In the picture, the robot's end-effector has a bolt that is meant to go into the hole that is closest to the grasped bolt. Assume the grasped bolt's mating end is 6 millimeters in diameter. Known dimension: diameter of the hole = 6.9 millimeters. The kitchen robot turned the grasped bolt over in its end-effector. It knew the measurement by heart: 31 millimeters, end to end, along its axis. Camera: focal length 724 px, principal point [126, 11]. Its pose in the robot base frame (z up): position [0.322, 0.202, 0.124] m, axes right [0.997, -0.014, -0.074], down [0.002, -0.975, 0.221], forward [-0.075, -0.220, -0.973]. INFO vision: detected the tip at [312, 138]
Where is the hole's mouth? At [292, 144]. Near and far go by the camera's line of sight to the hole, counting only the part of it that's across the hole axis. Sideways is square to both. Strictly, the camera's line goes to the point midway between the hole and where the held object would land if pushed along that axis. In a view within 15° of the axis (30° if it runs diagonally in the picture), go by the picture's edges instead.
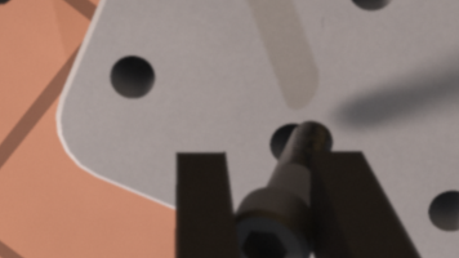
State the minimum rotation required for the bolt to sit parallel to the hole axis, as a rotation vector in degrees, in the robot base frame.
[-2, 19, 0]
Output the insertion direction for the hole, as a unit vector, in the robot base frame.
[0.00, 0.00, -1.00]
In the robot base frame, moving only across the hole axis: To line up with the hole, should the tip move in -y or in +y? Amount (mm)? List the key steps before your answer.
Move right ≈ -3.1 mm, along [0.92, 0.39, 0.00]
Move away from the camera ≈ 1.5 mm, along [0.39, -0.92, 0.00]
y: -3.1 × 0.39 + 1.5 × -0.92 = -2.6 mm
So: -y, 2.6 mm
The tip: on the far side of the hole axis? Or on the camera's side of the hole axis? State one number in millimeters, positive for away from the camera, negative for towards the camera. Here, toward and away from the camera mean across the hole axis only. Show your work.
Tip at [312, 138], hole at [292, 144]
Gap along the axis ≈ 3.9 mm
Pushed straight in, it lands at [308, 128]
Its miss has a component of 9.4 px towards the camera
Scale that way ≈ 6.2 px/mm
Offset = 9.4 / 6.2 = 1.5 mm
So: -1.5
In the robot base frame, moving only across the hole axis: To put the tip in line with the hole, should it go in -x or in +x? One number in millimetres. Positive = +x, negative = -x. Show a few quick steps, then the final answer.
Move right ≈ -3.1 mm, along [0.92, 0.39, 0.00]
Move away from the camera ≈ 1.5 mm, along [0.39, -0.92, 0.00]
x: -3.1 × 0.92 + 1.5 × 0.39 = -2.3 mm
So: -2.3
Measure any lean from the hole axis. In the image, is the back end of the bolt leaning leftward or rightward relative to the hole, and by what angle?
Leftward, 18°
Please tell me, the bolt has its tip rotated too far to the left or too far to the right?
Too far to the right.
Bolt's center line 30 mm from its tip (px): [266, 247]
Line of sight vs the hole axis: 24 degrees
